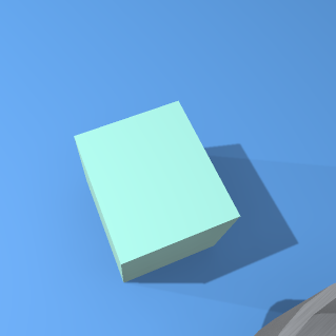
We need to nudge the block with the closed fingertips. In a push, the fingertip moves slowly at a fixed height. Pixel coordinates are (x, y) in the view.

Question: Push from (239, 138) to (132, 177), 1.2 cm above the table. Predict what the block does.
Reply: It slides, and turns counterclockwise by about 40° (seen from above).
